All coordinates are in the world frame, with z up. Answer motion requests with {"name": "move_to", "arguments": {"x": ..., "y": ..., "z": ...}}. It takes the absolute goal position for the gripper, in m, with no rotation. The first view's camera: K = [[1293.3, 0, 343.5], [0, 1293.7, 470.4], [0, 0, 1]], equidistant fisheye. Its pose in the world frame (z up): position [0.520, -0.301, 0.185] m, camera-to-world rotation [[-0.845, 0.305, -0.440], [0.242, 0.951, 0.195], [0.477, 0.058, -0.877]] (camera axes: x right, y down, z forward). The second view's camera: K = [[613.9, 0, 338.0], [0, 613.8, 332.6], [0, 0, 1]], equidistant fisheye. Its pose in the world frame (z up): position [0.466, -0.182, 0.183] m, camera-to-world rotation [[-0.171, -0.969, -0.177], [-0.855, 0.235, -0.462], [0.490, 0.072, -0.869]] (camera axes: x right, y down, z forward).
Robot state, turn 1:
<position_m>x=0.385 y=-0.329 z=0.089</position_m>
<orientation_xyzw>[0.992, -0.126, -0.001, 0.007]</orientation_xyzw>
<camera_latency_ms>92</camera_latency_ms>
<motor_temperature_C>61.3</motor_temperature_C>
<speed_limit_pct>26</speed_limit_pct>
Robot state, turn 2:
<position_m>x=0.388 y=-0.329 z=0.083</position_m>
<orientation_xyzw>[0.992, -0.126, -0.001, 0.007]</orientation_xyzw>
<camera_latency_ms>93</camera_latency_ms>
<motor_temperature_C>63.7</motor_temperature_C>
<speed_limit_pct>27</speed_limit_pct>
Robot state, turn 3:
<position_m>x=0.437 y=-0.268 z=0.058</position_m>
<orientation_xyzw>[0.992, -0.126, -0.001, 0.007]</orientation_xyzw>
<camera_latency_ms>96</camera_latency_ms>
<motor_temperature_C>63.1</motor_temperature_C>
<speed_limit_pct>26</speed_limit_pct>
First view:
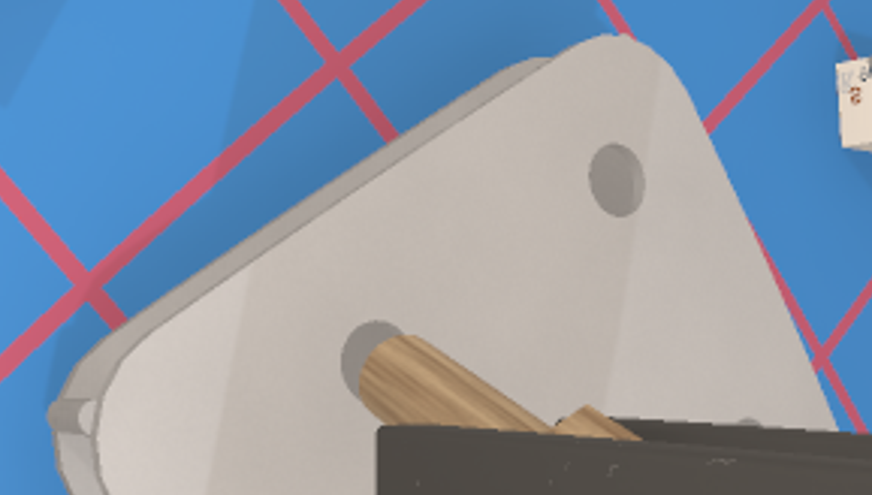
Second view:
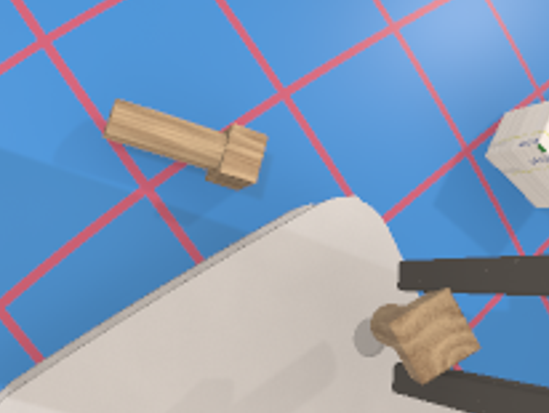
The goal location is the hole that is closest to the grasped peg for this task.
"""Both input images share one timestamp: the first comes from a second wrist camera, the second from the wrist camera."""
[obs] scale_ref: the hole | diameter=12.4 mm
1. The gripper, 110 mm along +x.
{"name": "move_to", "arguments": {"x": 0.547, "y": -0.268, "z": 0.058}}
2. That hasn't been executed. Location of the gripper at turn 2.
x=0.388 y=-0.329 z=0.083
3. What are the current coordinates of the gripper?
x=0.437 y=-0.268 z=0.058
